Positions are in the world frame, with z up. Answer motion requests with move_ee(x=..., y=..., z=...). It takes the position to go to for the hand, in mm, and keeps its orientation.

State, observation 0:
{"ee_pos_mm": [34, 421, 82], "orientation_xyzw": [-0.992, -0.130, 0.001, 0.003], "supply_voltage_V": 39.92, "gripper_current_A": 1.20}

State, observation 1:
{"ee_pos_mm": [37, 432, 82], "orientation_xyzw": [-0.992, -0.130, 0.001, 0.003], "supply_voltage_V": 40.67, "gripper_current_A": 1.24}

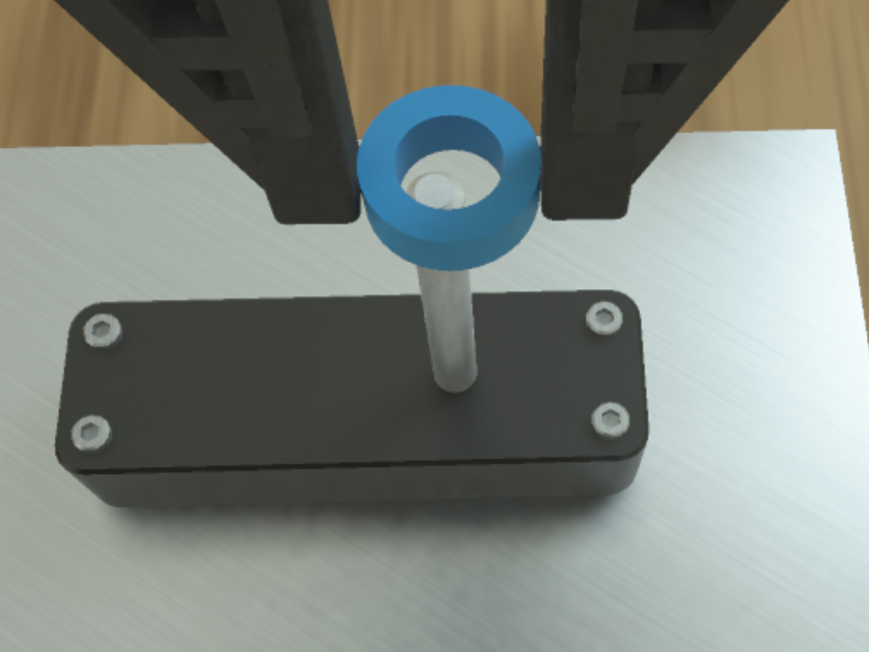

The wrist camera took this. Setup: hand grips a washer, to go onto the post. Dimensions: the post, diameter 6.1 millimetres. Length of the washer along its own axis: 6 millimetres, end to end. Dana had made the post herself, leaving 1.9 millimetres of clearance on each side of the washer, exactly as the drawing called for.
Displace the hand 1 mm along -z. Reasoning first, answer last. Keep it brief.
Now at [37, 432, 82]
Move by [0, 0, -1]
x: 37 + 0 = 37
y: 432 + 0 = 432
z: 82 - 1 = 81
So: move_ee(x=37, y=432, z=81)
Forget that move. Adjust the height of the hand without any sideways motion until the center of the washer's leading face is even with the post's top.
move_ee(x=37, y=432, z=73)
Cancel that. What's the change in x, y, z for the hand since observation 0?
[3, 11, 0]
